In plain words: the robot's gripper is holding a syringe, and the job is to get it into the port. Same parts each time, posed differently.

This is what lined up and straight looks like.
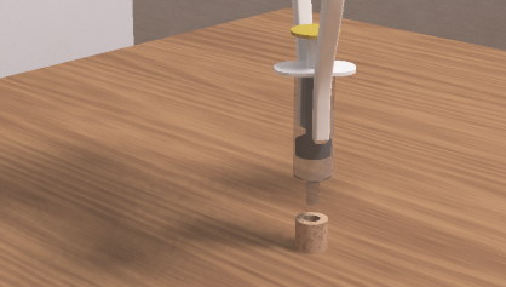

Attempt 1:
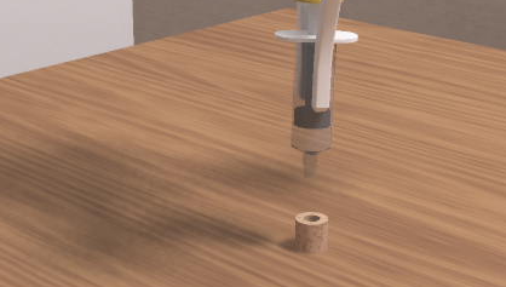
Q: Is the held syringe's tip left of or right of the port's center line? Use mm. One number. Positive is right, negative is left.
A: -1
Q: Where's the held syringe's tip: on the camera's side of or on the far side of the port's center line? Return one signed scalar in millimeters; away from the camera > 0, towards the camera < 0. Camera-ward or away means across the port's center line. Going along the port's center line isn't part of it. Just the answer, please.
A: -3
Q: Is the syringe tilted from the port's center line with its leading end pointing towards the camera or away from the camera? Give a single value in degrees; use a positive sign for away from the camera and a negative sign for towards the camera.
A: -4
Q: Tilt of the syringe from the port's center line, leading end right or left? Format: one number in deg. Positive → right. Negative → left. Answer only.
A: -2
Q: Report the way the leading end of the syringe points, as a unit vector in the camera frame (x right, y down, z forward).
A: [-0.03, 0.96, 0.27]
